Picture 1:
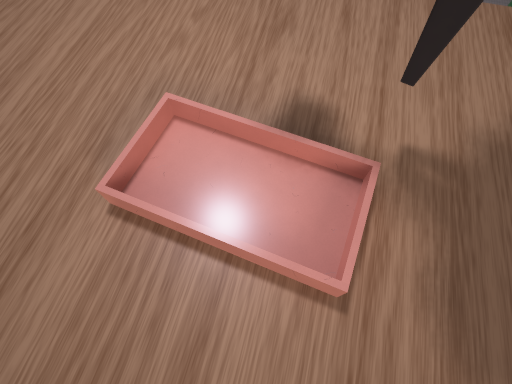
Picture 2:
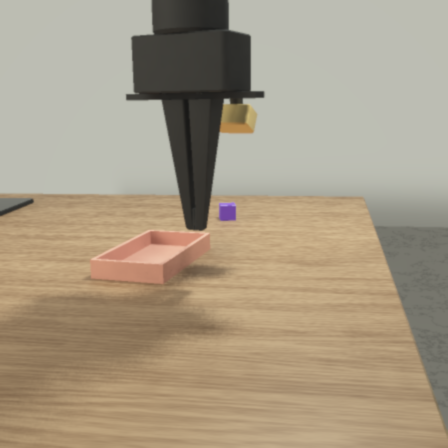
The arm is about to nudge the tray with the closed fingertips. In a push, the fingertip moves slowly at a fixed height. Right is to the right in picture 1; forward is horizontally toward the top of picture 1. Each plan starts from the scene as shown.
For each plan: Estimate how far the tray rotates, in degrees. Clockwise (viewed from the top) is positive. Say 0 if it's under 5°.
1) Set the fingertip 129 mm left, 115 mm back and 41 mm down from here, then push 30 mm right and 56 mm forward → 0
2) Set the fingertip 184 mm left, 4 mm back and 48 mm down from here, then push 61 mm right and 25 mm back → 0
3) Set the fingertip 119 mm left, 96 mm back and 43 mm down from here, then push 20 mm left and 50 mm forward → 20
